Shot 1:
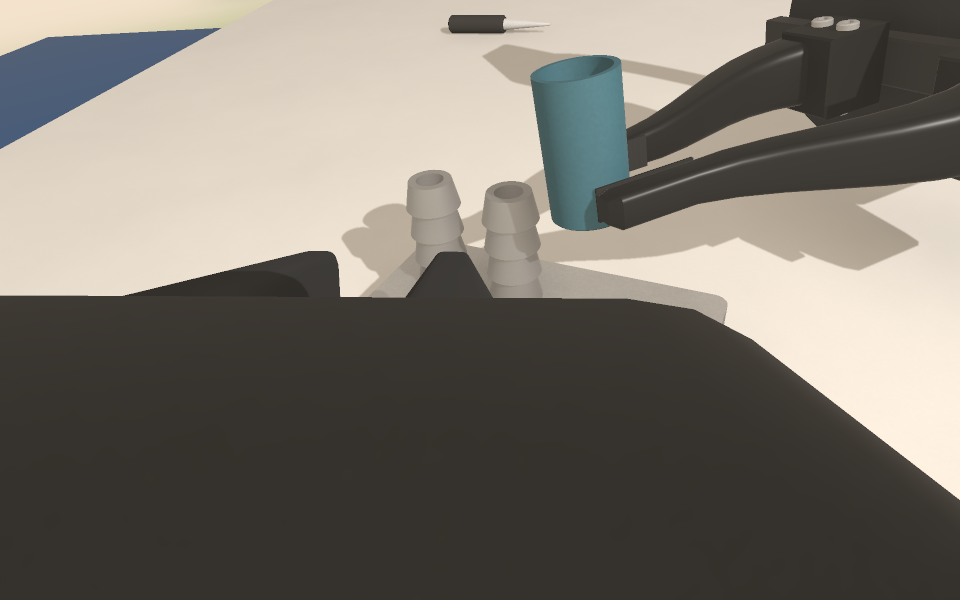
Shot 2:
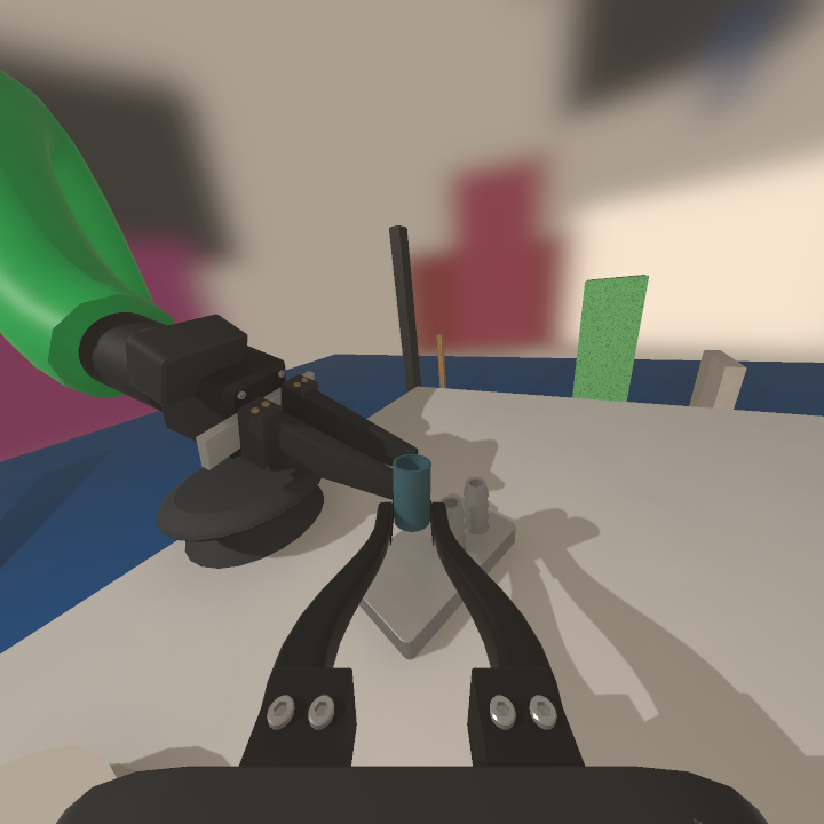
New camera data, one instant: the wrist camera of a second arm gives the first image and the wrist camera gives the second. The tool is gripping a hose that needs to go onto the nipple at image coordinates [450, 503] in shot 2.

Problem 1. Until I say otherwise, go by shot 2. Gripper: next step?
Tilt the hose's back end 5.6° left and 4.5° toward the camera, pivoting on its bottom. Move the hose 19.1 mm right and 11.2 mm away from the camera. Then slide it straight on.
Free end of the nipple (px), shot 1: (508, 191)
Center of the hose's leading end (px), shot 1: (591, 212)
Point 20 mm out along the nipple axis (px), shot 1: (502, 106)
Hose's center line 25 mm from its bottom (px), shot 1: (577, 93)
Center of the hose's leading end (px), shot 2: (412, 520)
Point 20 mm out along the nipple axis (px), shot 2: (448, 468)
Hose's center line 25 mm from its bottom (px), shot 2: (412, 472)
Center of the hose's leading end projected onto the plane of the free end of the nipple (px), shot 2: (412, 522)
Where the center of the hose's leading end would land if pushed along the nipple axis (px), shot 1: (591, 216)

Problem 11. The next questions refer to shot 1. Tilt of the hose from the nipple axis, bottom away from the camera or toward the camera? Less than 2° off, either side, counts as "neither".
Toward

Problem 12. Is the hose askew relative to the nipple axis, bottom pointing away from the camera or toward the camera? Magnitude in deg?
Toward, 3.4°

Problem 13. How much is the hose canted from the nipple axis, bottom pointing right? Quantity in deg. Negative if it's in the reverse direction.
+6.3

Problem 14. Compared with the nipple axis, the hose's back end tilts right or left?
Left

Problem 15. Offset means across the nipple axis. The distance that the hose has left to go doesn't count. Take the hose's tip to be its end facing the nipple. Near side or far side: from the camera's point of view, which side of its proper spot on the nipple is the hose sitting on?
Near side
